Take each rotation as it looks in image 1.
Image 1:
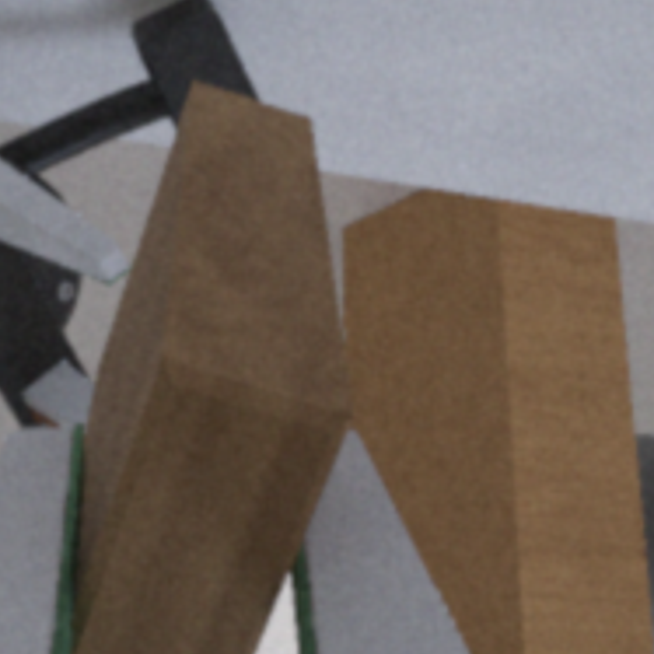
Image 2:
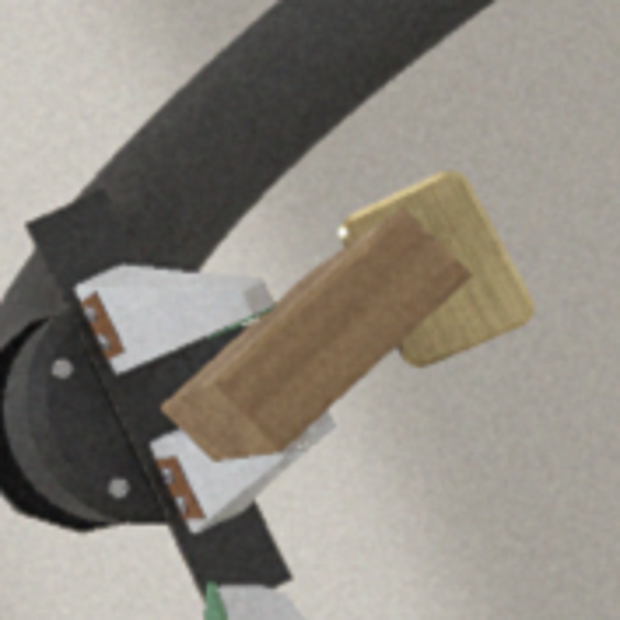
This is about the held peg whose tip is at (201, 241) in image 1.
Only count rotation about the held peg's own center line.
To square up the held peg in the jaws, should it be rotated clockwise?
No
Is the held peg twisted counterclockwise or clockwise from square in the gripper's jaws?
Clockwise
